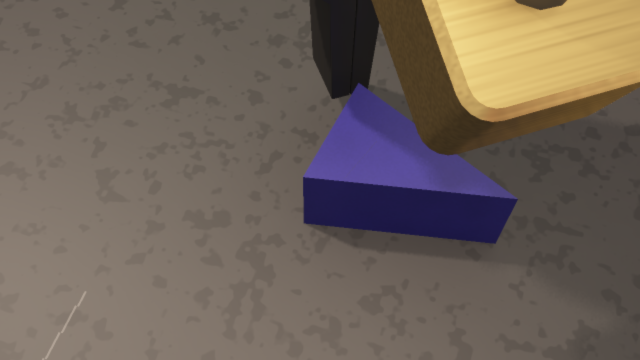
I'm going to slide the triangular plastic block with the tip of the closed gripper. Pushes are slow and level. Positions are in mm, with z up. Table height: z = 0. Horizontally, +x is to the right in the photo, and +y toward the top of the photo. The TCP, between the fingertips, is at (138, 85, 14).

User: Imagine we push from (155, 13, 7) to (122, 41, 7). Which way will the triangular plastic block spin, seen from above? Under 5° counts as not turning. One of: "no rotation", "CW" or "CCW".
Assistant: CW
